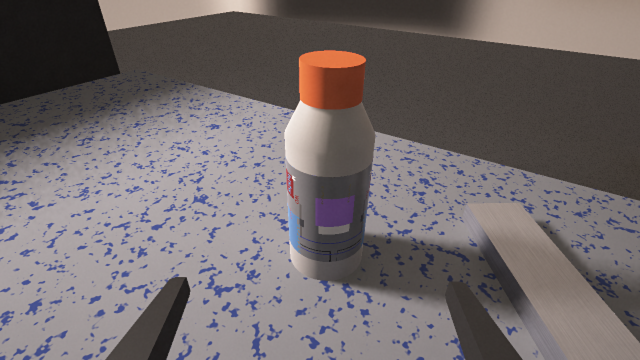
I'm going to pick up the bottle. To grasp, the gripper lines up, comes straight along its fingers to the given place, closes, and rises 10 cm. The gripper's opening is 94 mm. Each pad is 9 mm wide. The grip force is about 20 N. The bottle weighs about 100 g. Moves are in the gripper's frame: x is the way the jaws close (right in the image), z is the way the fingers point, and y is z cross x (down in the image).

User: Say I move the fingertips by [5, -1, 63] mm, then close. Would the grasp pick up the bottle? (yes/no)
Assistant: yes
